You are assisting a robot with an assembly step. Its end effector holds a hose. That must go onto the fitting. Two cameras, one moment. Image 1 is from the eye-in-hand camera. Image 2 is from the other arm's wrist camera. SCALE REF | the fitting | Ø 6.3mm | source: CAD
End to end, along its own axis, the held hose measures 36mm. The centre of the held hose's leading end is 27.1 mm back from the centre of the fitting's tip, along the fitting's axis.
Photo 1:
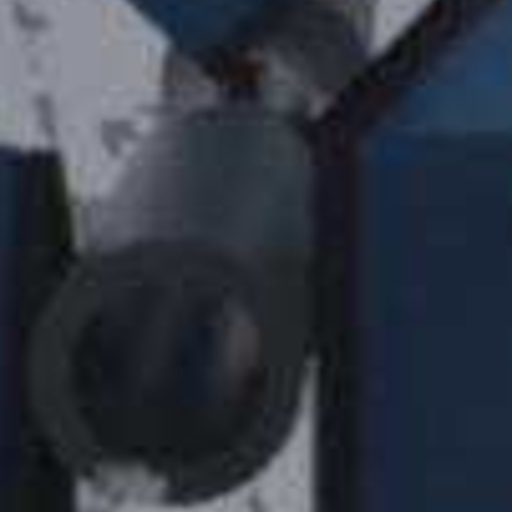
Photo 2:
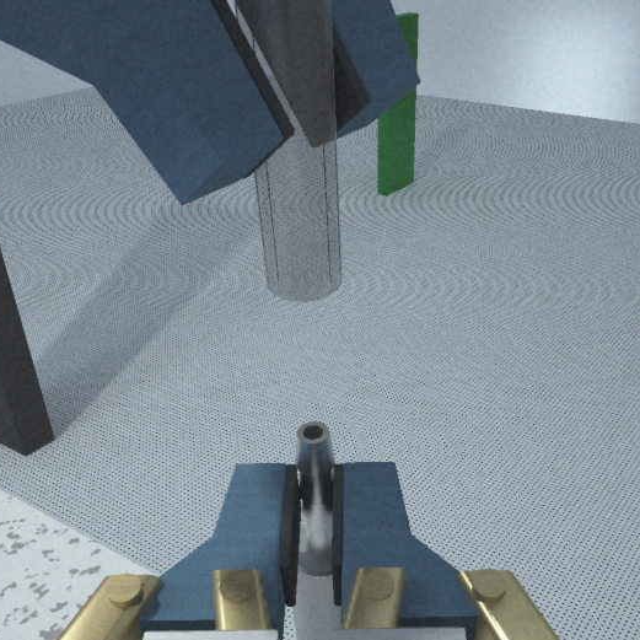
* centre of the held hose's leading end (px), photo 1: (222, 206)
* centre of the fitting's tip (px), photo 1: (246, 144)
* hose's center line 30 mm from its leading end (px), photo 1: (179, 338)
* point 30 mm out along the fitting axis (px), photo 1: (216, 235)
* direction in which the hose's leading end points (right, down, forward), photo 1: [-0.01, -0.15, 0.99]
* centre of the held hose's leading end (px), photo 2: (304, 281)
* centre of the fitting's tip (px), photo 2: (313, 432)
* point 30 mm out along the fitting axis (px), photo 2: (299, 258)
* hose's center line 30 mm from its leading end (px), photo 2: (284, 25)
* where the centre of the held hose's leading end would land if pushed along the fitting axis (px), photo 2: (316, 435)
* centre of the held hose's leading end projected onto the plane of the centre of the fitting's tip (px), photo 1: (248, 128)
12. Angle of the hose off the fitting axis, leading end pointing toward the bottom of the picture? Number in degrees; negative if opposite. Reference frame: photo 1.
0
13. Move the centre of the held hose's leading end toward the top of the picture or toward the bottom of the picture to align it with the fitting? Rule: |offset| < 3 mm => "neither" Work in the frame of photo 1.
neither
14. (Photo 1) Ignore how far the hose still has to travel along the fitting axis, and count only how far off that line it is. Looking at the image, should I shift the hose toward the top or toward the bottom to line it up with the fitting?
Shift it toward the bottom of the image.
